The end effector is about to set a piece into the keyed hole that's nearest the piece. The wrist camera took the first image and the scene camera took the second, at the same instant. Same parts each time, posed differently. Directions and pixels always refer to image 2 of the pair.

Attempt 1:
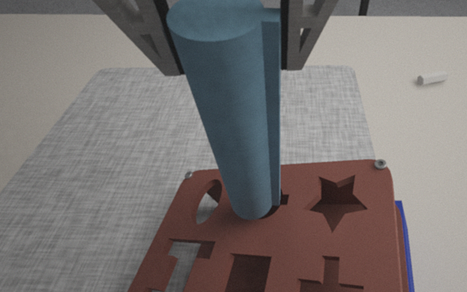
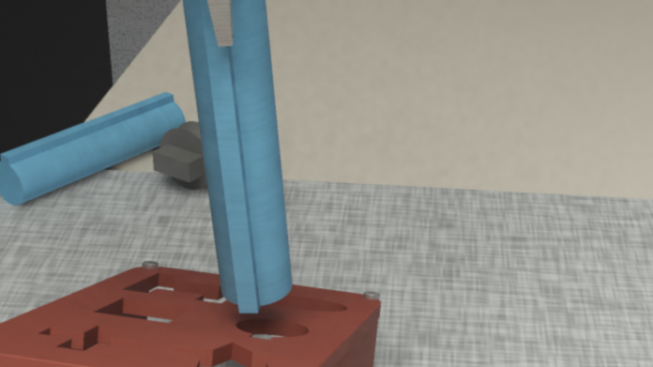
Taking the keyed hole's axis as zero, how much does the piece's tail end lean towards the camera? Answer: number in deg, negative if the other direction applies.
22
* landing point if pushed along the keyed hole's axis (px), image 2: [253, 325]

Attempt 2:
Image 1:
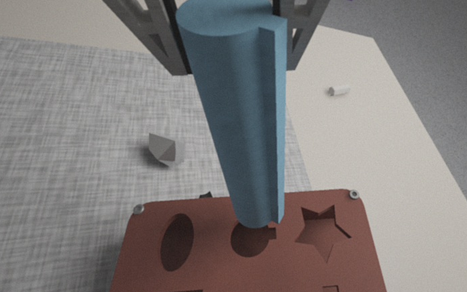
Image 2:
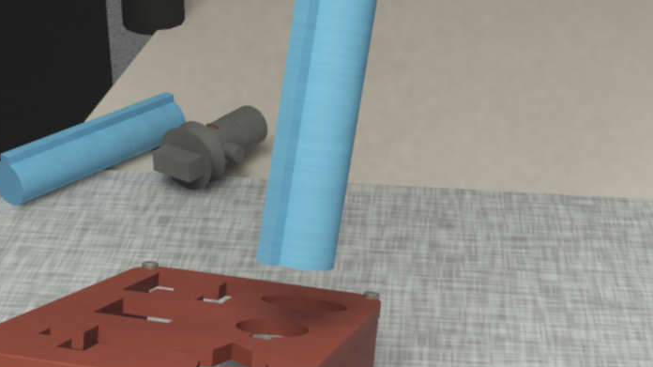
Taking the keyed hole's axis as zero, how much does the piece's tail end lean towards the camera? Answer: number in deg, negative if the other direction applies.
1
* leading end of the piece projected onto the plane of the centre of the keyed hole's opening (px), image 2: [291, 334]
